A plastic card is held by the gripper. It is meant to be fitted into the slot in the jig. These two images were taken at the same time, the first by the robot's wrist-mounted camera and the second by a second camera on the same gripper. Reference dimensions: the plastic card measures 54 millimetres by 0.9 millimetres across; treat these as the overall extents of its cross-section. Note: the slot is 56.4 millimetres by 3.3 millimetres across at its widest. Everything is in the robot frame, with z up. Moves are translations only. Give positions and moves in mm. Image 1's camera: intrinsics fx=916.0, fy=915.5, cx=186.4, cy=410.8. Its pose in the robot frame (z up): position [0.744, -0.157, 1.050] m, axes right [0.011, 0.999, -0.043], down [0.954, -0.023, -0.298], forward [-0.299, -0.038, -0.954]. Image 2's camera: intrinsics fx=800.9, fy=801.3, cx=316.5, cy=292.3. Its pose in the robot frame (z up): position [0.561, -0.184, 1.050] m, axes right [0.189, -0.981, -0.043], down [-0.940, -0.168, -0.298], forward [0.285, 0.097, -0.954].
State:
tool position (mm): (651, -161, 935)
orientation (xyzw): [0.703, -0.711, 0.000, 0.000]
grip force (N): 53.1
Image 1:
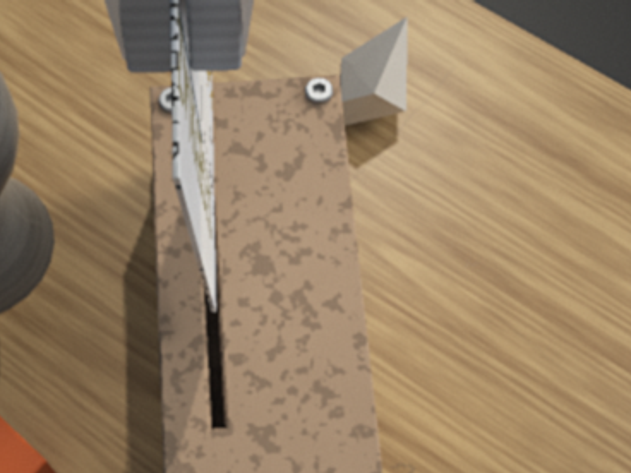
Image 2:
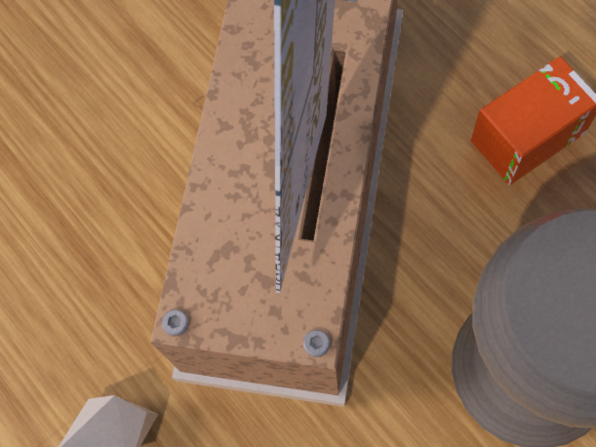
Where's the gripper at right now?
(651, -161, 935)
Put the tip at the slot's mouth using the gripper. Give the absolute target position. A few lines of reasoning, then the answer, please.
Now at (651, -161, 935)
Move by (23, -1, -12)
x: 651 + 23 = 674
y: -161 - 1 = -162
z: 935 - 12 = 923
=> (674, -162, 923)
